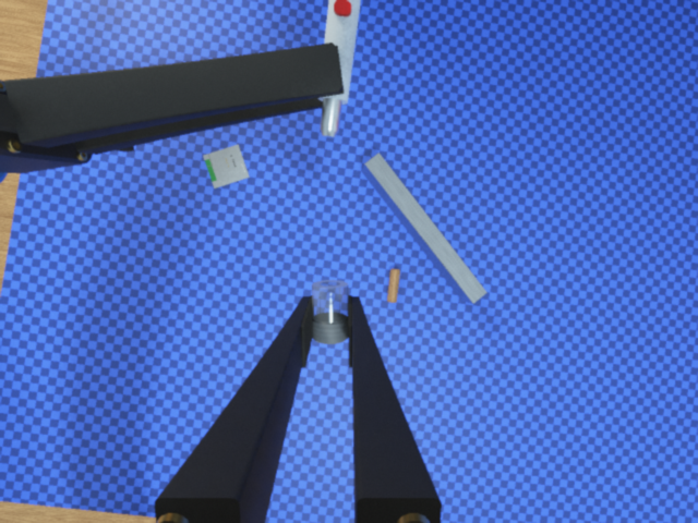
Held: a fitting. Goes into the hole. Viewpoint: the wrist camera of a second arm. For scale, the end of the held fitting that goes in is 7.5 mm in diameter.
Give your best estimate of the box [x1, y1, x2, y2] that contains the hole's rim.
[319, 281, 340, 286]
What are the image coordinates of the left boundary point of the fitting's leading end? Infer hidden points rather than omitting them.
(322, 135)
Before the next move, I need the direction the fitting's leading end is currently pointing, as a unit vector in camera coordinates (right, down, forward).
[-0.13, 0.97, 0.18]
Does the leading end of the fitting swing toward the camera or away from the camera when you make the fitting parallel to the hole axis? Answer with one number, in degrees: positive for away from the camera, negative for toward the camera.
-1
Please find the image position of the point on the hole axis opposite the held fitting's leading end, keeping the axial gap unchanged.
(328, 137)
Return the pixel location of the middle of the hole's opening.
(330, 283)
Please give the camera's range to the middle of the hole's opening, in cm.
16.4 cm
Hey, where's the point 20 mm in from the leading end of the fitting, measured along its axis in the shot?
(335, 82)
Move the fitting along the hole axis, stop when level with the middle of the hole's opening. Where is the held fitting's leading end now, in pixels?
(329, 284)
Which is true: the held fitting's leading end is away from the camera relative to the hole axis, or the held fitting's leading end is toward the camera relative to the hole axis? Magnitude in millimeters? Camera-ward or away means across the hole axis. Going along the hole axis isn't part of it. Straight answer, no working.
2 mm toward
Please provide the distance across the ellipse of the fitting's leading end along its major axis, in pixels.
13
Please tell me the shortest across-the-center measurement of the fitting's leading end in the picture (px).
2
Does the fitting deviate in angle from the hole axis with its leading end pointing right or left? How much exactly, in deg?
8° left
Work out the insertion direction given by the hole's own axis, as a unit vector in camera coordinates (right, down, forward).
[0.00, 0.99, 0.17]
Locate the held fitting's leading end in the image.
(328, 136)
